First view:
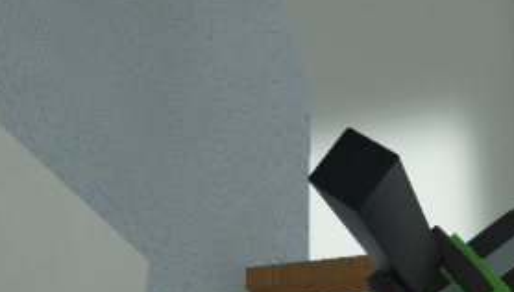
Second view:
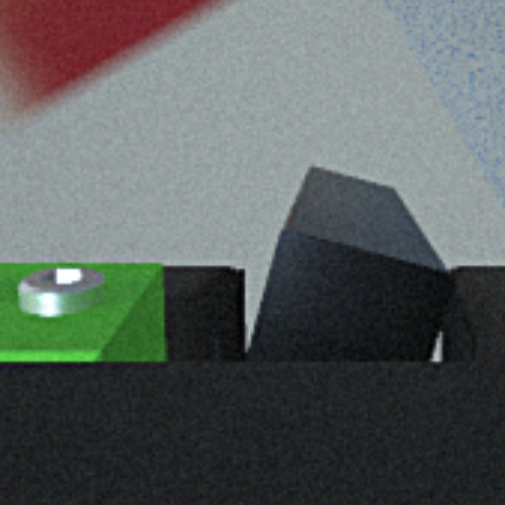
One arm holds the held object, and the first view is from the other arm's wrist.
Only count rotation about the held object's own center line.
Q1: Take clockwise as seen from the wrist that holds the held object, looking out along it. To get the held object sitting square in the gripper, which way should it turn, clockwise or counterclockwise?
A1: Counterclockwise

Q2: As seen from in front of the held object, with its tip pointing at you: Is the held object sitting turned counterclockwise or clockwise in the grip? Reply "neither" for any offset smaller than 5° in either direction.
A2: Counterclockwise

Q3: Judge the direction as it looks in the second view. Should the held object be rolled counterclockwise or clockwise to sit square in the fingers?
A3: Counterclockwise

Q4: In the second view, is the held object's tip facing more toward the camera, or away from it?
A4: Away
